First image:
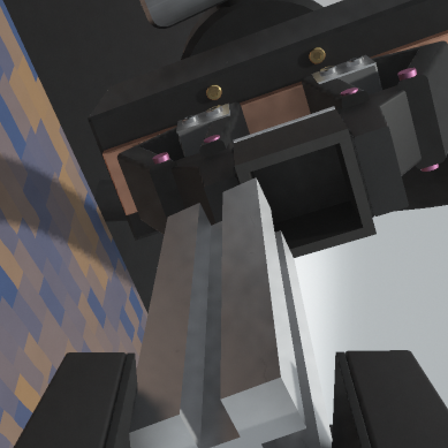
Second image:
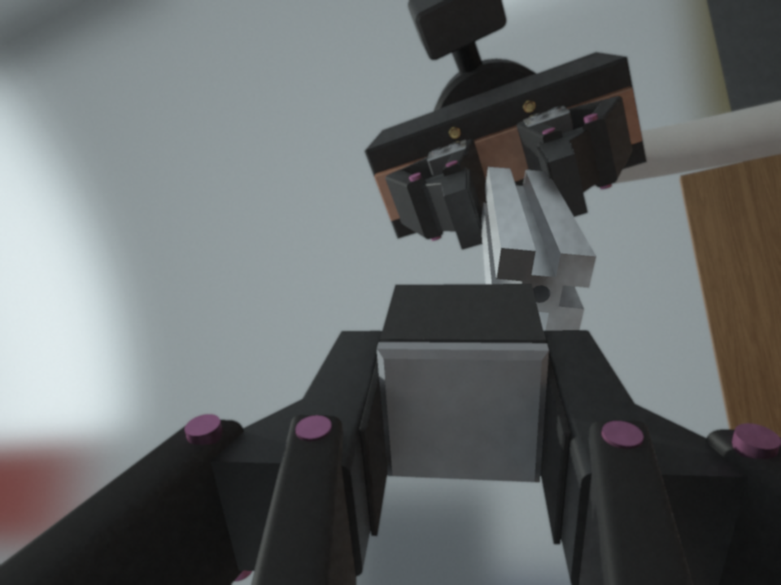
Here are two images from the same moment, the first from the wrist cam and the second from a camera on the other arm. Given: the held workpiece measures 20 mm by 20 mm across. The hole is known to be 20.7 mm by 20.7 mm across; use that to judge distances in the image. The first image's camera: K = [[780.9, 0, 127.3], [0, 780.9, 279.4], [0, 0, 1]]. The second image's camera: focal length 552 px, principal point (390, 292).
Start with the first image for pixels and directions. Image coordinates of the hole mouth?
(306, 200)
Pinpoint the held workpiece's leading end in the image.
(231, 238)
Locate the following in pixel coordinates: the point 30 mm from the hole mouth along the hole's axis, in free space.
(320, 249)
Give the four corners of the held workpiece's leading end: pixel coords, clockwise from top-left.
(167, 216), (256, 177), (294, 260), (208, 295)
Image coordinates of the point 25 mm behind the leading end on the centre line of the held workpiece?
(232, 287)
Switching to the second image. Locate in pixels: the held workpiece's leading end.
(540, 294)
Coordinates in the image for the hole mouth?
(462, 342)
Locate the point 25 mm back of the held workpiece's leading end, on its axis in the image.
(529, 253)
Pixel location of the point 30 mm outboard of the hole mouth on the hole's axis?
(463, 281)
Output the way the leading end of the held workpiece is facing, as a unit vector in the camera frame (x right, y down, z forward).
[-0.12, 0.42, -0.90]
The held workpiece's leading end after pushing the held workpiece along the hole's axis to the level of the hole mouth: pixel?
(550, 331)
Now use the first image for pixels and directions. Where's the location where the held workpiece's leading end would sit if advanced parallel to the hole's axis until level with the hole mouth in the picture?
(230, 212)
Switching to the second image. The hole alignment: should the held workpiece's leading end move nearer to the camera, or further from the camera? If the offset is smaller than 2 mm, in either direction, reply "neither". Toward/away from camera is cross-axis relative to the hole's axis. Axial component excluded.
neither
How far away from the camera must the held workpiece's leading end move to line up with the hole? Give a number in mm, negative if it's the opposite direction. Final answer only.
0.4
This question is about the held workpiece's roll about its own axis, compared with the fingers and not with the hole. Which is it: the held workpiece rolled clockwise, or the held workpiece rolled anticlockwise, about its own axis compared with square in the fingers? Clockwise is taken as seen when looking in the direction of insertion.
anticlockwise
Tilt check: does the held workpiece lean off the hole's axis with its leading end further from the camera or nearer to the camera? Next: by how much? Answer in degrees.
0 deg
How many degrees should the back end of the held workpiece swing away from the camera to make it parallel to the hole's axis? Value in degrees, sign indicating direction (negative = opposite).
0
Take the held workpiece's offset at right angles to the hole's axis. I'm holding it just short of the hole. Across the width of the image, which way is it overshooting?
To the right.
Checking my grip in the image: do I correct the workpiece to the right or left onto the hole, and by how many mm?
Left, 17.1 mm
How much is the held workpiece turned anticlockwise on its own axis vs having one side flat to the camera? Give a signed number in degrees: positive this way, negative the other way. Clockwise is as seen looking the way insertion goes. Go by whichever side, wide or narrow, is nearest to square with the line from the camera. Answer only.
23
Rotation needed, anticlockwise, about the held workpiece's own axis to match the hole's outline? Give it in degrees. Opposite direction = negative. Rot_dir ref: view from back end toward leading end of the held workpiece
-7
